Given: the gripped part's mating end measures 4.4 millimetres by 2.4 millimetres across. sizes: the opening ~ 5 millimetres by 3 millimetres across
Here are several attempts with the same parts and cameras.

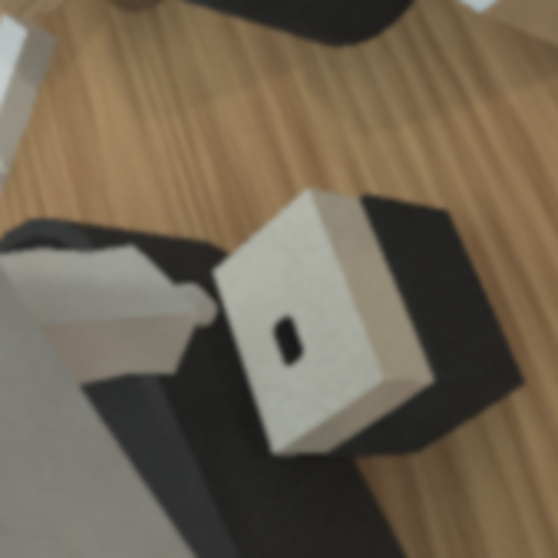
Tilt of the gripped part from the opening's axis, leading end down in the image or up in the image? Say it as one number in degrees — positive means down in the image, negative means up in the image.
-8
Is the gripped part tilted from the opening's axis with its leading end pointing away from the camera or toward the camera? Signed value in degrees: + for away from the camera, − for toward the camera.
1

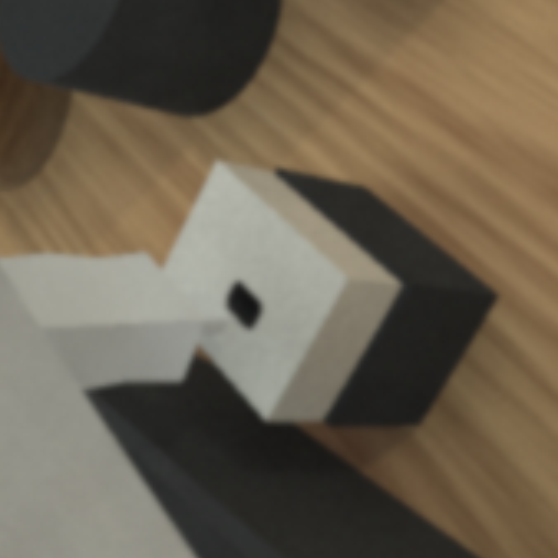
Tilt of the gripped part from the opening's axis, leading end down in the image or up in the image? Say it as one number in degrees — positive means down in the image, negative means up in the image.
-7
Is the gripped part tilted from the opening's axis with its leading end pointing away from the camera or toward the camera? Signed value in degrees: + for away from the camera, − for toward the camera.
-4

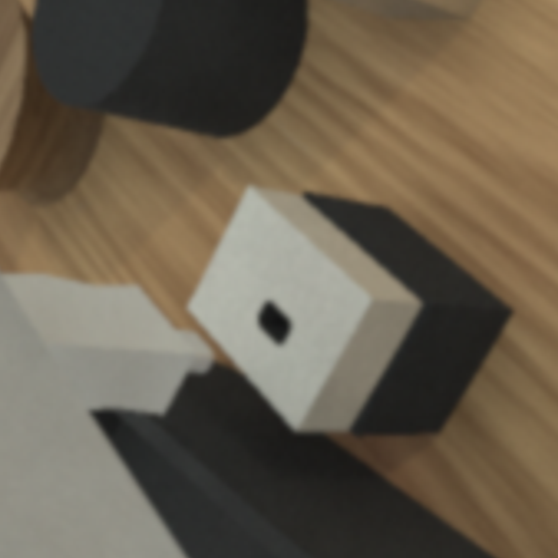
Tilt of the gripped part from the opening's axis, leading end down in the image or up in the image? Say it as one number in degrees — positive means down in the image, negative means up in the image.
0
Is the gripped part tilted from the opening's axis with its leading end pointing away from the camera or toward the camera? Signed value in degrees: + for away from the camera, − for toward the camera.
0

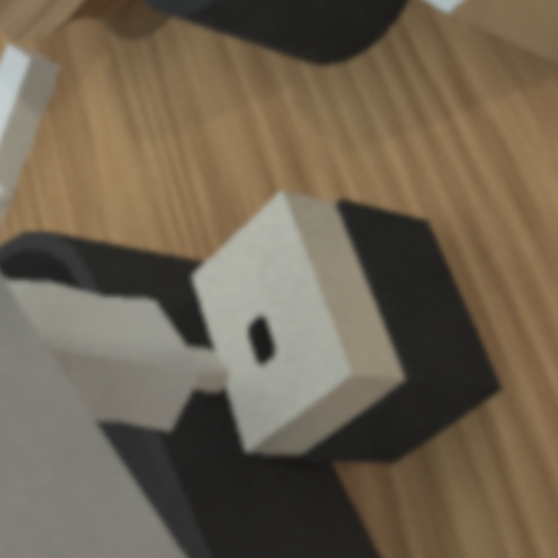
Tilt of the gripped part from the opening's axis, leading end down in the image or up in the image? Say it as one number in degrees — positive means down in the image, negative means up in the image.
0
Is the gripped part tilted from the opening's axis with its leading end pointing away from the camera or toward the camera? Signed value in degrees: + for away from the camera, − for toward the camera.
-5

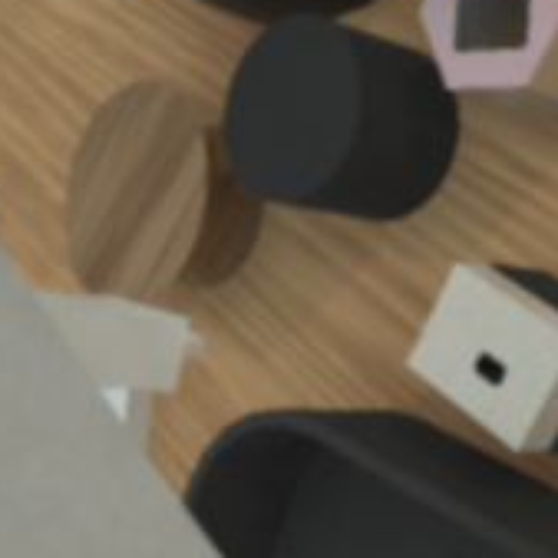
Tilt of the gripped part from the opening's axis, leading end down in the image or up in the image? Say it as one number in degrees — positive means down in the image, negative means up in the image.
-1
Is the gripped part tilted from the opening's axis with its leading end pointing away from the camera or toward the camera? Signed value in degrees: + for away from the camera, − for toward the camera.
3

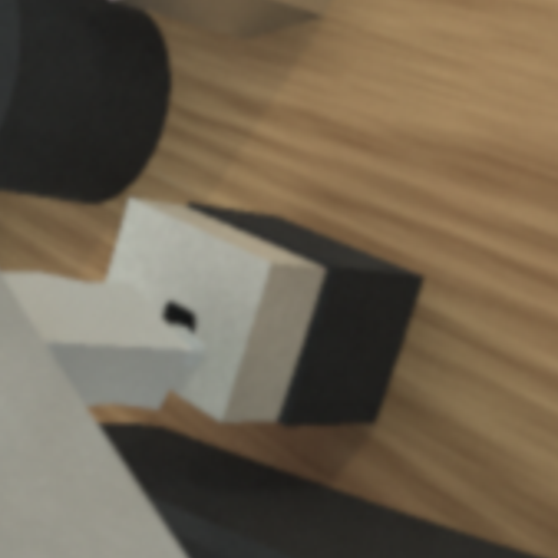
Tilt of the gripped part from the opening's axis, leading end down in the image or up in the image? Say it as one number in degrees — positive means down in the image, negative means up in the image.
0
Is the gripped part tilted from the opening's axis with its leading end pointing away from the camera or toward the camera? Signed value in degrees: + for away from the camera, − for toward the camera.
0

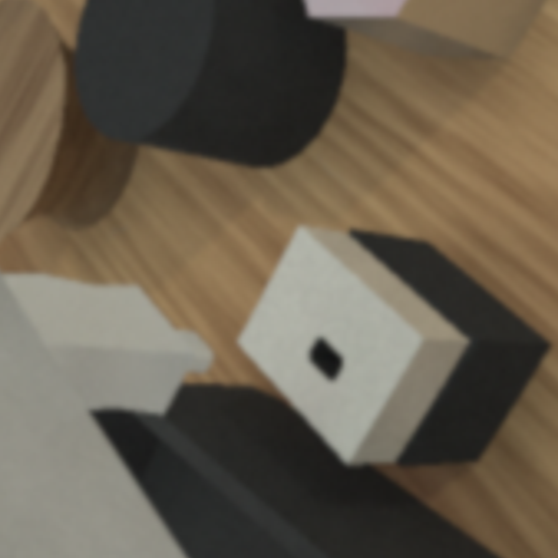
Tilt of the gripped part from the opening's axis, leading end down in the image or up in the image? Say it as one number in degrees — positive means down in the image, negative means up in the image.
0
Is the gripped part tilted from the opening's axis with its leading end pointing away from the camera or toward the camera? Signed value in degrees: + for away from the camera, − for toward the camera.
0

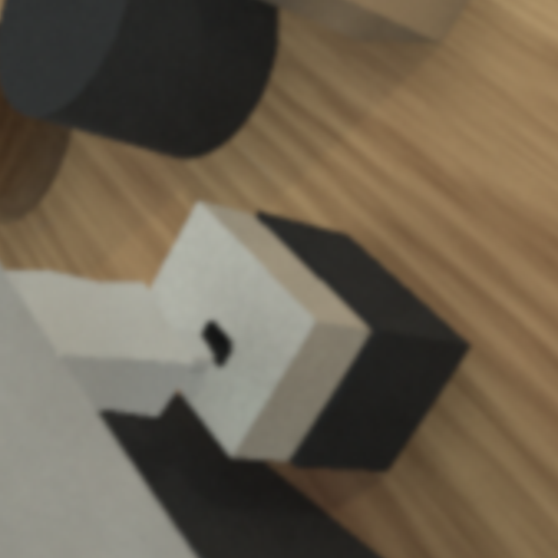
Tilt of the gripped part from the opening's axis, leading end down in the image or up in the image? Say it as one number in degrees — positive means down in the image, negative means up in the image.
-4
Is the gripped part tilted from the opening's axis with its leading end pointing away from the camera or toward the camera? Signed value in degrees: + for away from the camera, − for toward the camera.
0
